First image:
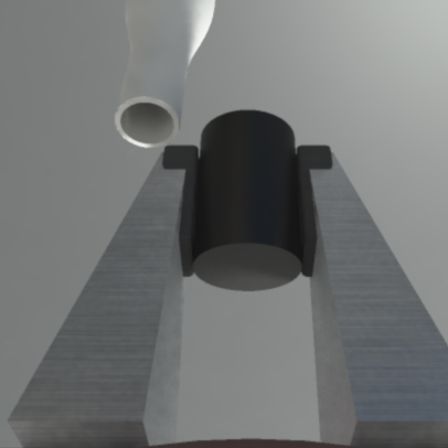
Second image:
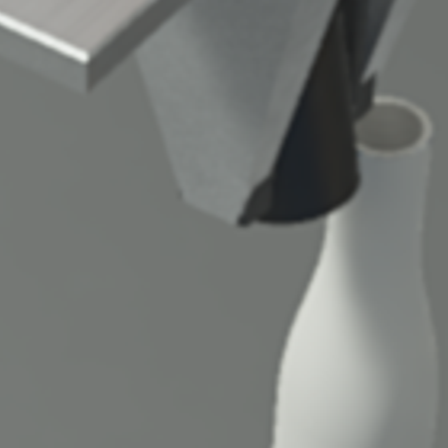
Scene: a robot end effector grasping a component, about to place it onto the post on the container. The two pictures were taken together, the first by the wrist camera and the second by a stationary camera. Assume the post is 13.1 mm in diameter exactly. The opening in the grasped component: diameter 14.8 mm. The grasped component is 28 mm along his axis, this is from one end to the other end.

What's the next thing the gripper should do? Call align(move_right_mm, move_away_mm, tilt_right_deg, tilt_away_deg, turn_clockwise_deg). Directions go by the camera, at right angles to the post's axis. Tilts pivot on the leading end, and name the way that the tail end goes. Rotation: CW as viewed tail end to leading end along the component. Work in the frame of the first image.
align(-20.3, 0.1, -1, -12, 0)
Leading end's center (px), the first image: (247, 139)
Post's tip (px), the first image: (147, 123)
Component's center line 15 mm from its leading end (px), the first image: (247, 203)
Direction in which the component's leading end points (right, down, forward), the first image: [0.01, -0.81, 0.59]
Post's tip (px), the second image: (385, 126)
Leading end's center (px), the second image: (291, 186)
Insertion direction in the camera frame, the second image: [0.06, 0.72, 0.69]
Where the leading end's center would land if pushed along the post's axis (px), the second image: (290, 197)
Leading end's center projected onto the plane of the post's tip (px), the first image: (247, 132)
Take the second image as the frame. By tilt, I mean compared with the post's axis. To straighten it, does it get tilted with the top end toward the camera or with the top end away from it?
Top toward
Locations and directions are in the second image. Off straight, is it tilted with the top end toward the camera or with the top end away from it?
Top away
